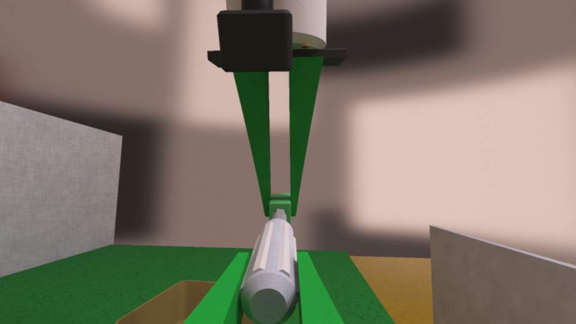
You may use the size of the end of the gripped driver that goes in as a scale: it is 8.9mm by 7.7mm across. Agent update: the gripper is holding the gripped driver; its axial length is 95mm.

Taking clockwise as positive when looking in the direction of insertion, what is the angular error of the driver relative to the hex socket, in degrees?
-17°
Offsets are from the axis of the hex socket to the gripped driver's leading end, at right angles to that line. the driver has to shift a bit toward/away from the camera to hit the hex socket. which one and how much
away, 2 mm
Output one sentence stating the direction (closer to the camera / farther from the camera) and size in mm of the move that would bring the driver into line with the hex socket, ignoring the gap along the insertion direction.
Move it 2 mm farther from the camera.
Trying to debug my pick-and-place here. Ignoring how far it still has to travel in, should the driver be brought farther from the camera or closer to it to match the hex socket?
Farther
